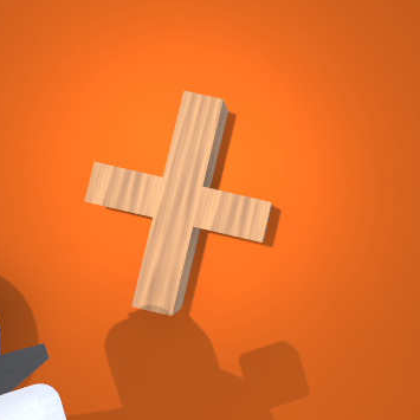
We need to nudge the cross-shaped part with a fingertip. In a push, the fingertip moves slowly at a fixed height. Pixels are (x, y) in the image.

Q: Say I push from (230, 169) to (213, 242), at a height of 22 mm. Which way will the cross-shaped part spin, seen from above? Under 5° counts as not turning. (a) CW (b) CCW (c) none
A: a
